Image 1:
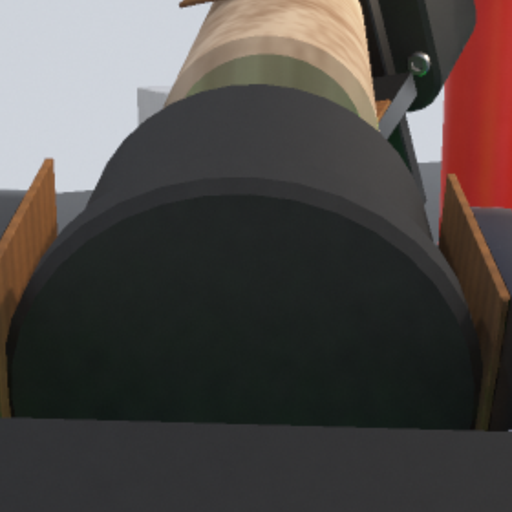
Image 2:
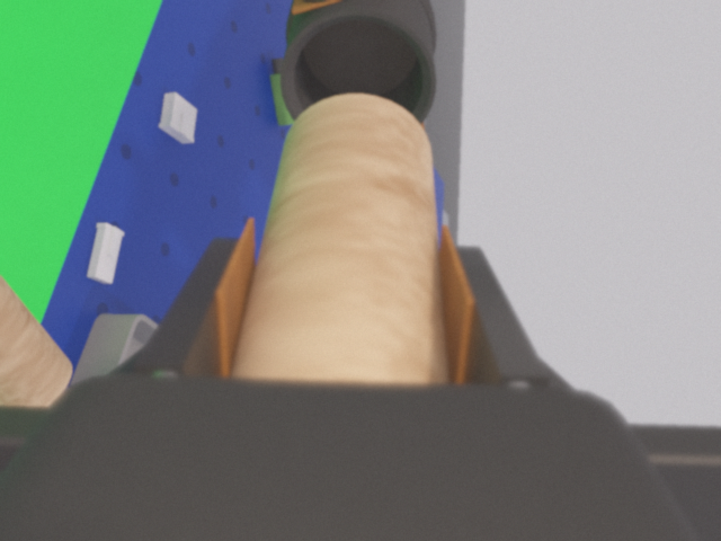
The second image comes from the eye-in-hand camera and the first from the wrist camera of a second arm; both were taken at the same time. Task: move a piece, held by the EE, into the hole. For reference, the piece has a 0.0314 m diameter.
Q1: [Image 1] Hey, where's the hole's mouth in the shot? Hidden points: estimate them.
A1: [257, 249]
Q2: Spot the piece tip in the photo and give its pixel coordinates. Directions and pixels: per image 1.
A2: [267, 150]
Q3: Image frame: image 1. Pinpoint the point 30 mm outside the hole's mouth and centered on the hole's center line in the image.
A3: [266, 157]
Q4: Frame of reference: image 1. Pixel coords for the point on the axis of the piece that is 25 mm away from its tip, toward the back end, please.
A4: [276, 97]
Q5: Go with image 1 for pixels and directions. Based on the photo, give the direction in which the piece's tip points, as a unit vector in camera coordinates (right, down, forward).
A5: [-0.03, 0.43, -0.90]
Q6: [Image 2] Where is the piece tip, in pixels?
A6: [357, 156]
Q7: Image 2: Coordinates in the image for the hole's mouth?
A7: [357, 87]
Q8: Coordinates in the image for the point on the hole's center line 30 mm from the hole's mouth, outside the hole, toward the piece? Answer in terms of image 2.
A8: [353, 157]
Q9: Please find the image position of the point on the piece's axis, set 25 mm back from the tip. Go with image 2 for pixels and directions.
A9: [351, 232]
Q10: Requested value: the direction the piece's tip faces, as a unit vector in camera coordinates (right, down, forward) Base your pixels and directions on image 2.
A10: [0.04, -0.69, 0.72]
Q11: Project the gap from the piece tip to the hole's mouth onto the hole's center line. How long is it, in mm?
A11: 30.2 mm
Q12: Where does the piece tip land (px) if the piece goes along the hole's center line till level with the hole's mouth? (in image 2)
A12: [361, 86]
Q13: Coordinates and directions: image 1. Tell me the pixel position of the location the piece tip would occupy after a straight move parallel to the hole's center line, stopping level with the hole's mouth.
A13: [259, 242]
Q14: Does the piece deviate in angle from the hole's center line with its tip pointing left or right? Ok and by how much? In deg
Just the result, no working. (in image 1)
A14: 1° left
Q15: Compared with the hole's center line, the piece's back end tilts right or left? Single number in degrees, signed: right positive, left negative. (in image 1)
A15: +1
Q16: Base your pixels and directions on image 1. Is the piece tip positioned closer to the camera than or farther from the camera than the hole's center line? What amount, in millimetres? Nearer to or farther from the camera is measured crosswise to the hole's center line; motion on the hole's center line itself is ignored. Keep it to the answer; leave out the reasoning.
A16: 0.9 mm closer
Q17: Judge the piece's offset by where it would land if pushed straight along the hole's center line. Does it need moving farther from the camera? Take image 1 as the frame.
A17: Yes.
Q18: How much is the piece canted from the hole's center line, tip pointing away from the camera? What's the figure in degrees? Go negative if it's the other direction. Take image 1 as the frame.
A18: 0
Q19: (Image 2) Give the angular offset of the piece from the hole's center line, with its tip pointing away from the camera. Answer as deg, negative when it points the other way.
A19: +1
